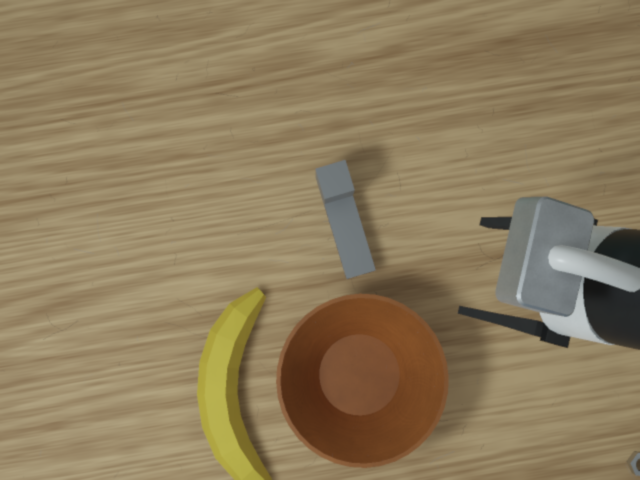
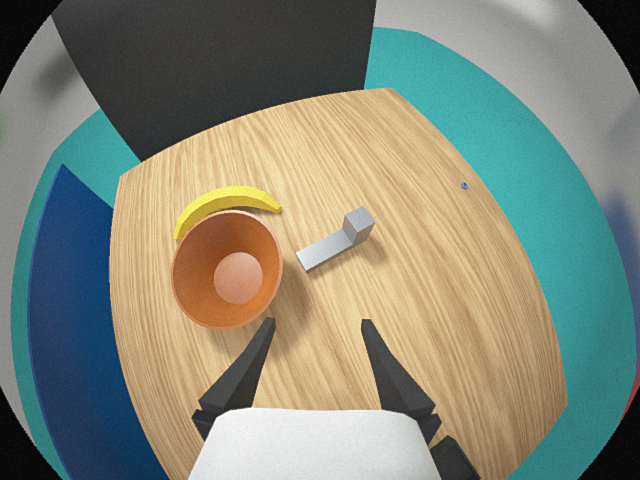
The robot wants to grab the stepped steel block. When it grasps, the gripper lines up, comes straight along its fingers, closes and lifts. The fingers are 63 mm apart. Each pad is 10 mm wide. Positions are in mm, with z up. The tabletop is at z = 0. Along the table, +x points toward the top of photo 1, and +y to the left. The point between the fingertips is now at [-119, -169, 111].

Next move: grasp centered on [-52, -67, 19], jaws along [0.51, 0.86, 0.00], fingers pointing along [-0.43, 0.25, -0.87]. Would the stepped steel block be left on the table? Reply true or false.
false
